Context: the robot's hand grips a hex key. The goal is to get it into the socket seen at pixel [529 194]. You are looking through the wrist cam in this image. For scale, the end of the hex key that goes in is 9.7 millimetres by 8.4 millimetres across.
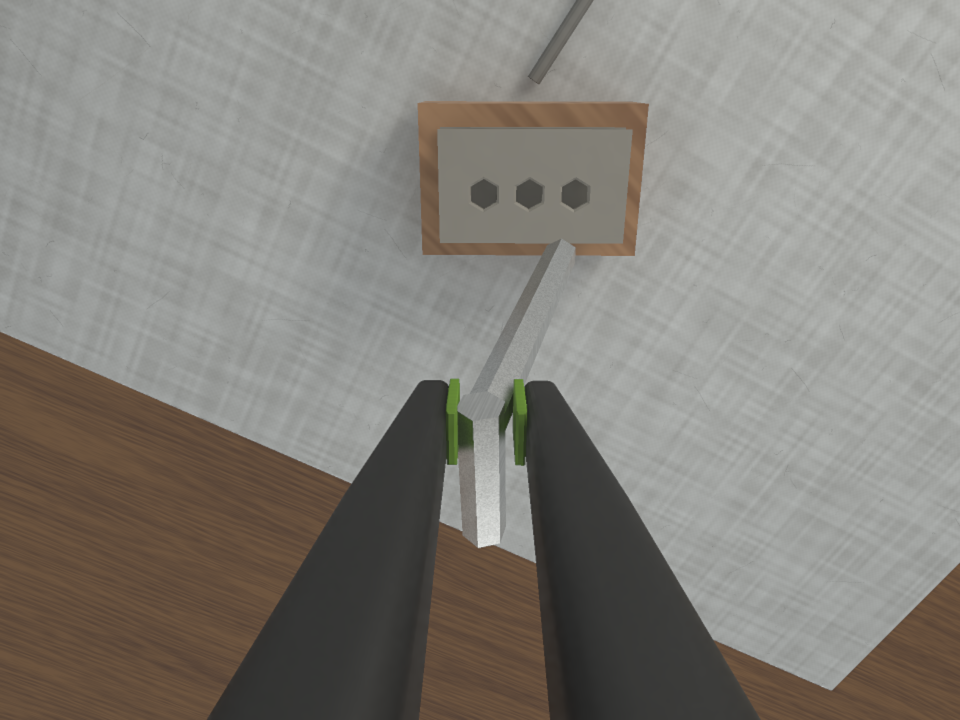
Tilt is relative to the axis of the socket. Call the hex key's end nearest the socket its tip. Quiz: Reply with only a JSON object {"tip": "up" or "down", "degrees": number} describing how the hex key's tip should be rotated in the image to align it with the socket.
{"tip": "down", "degrees": 10}

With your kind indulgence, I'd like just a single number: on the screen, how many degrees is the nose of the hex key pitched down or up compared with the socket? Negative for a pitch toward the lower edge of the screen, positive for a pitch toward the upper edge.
+10°

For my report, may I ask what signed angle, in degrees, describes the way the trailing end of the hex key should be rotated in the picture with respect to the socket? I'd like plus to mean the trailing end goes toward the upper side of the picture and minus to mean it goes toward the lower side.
+10°

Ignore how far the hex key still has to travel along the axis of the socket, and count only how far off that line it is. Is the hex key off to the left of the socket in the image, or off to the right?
It's off to the right.

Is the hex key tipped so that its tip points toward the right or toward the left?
Its tip points toward the right.

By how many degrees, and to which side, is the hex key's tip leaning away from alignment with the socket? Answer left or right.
16 degrees, right

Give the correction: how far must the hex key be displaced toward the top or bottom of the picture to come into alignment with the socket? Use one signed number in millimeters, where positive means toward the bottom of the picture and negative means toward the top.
-10.3 mm

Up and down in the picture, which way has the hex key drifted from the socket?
Down
